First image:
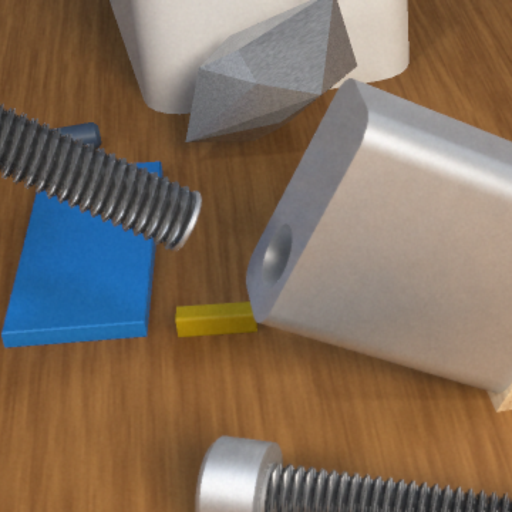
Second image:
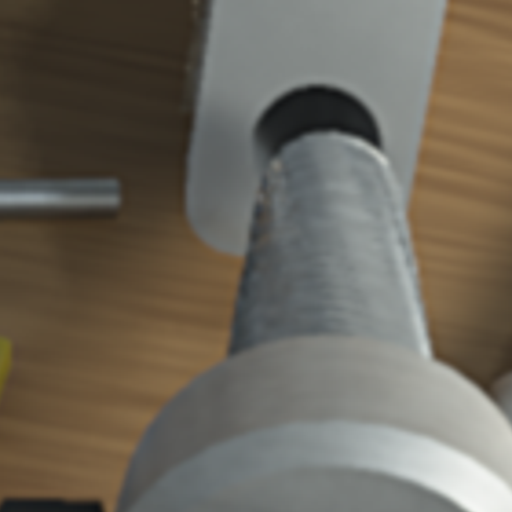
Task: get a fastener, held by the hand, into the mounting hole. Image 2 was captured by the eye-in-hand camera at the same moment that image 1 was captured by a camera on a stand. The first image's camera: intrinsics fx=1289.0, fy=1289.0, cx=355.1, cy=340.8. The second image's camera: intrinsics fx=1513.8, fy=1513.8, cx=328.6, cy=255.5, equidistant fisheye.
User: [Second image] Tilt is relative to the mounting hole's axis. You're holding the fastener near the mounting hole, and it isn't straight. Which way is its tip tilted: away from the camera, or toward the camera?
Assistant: away
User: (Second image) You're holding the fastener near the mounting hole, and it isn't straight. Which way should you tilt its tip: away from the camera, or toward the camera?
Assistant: toward
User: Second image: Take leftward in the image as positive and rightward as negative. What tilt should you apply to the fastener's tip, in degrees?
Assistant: 2.7°
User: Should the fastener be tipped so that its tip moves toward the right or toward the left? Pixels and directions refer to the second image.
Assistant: Its tip should move toward the left.
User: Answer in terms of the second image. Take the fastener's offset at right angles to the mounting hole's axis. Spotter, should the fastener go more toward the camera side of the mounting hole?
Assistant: No
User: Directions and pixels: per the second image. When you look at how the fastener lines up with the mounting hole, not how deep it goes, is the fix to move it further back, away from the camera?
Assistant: Yes
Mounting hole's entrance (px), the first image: (276, 256)
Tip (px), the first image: (187, 222)
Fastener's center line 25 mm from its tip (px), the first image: (110, 188)
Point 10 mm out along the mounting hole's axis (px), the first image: (247, 246)
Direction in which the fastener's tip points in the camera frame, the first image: [0.85, 0.36, 0.39]
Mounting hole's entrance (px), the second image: (316, 148)
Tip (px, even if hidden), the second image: (329, 202)
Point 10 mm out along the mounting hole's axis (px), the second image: (320, 167)
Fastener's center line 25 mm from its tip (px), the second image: (329, 251)
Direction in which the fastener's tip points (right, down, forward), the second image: [0.00, -0.27, 0.96]
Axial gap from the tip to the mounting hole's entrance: 30.4 mm
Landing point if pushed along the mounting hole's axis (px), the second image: (316, 139)
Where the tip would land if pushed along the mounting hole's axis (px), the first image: (278, 252)
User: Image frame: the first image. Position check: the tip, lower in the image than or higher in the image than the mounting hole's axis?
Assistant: Higher
